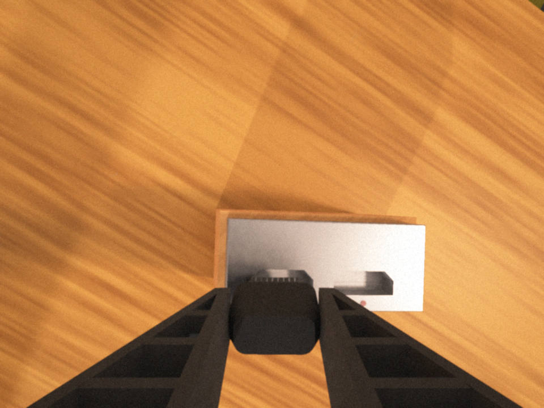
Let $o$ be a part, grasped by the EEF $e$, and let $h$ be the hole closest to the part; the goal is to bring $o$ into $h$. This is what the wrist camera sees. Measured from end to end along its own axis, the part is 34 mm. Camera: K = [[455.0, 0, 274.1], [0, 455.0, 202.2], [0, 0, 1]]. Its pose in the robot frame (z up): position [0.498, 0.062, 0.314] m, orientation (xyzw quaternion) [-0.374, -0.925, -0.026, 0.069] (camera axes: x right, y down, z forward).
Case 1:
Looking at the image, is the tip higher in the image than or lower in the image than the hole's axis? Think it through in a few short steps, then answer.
Tip at (275, 288), hole at (282, 282)
Gap along the axis ≈ 2.6 mm
Pushed straight in, it lands at (274, 287)
Its miss has a component of 4.6 px down in the image
Scale that way ≈ 2.86 px/mm
Offset = 4.6 / 2.86 = 1.6 mm
Answer: lower
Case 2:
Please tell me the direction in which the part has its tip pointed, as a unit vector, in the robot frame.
[-0.25, -0.04, -0.97]
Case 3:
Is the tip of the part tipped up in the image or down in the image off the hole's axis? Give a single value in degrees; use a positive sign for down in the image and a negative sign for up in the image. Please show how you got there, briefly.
Tip at (275, 288)
30 mm back along its center line: (274, 329)
If it were straight, that would be at (291, 308)
The difference has a component of 21.7 px down in the image
At about 3.59 px/mm, that's 21.7 / 3.59 = 6.0 mm
Its back end leans asin(6.0 / 30) = 12° that way, so its tip points up in the image
Answer: -12
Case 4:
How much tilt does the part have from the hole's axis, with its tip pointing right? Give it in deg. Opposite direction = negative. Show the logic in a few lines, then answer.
Tip at (275, 288)
30 mm back along its center line: (274, 329)
If it were straight, that would be at (291, 308)
The difference has a component of 16.6 px left
At about 3.54 px/mm, that's 16.6 / 3.54 = 4.7 mm
Its back end leans asin(4.7 / 30) = 9° that way, so its tip points right
Answer: 9
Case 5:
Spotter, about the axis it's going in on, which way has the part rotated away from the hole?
Counterclockwise
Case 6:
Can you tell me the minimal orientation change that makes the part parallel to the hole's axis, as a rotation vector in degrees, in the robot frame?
[2, -15, 0]
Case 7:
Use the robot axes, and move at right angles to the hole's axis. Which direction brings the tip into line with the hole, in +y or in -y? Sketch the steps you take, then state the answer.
Move right ≈ 2.8 mm, along [-0.72, 0.70, 0.00]
Move down in the image ≈ -1.6 mm, along [0.70, 0.72, 0.00]
y: 2.8 × 0.7 + -1.6 × 0.72 = 0.8 mm
Answer: +y
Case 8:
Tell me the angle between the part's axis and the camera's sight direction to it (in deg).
22 degrees
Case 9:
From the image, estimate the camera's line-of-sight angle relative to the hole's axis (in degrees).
13 degrees
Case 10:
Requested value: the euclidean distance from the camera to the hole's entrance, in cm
16.2 cm
